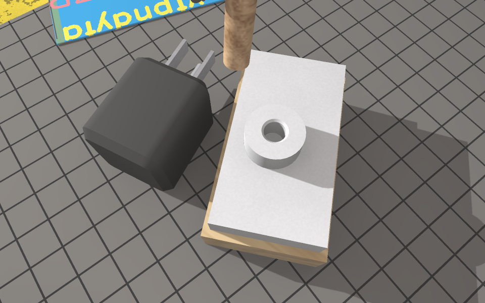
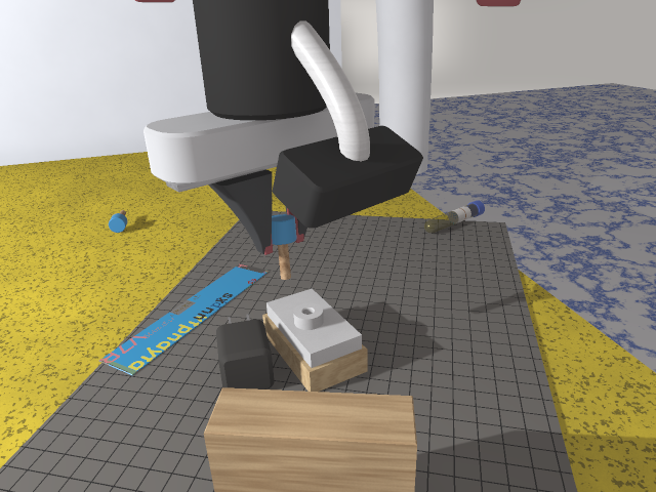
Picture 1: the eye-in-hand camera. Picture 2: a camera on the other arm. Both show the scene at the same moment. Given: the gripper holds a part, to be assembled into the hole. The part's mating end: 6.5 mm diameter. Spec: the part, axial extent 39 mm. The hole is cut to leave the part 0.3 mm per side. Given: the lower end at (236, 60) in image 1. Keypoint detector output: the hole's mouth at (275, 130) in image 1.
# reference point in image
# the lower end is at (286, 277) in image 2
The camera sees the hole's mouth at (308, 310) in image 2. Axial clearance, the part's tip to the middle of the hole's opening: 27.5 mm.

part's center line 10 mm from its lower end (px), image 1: (239, 27)
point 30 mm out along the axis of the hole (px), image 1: (287, 72)
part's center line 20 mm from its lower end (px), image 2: (283, 247)
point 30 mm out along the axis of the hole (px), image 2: (305, 270)
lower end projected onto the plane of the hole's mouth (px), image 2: (288, 314)
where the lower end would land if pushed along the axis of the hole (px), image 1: (237, 116)
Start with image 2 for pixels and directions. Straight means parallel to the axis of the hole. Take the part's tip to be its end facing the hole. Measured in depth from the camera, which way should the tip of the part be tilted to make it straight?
Away from the camera
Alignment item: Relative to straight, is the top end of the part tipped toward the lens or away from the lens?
The top end is tipped 8° away from the lens.
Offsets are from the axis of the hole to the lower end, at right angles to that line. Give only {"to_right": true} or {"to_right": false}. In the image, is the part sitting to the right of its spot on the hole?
{"to_right": false}
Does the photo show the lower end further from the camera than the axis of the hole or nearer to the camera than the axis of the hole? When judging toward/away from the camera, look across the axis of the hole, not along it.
nearer
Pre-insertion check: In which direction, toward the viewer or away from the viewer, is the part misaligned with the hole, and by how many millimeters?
Toward the viewer, 2.8 mm
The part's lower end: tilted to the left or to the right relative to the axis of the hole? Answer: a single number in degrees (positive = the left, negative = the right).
-1
